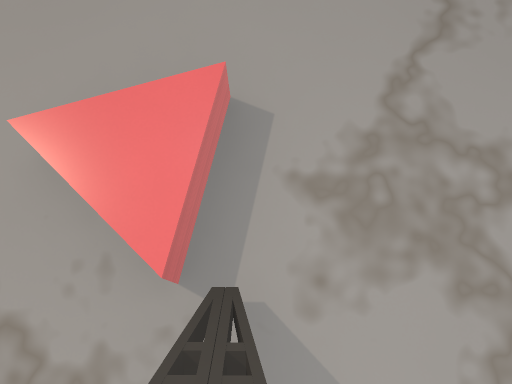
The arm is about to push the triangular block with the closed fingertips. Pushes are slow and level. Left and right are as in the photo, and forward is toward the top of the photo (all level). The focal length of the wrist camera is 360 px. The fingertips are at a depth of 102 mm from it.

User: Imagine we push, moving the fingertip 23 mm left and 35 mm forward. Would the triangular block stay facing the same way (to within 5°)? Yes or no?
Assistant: No
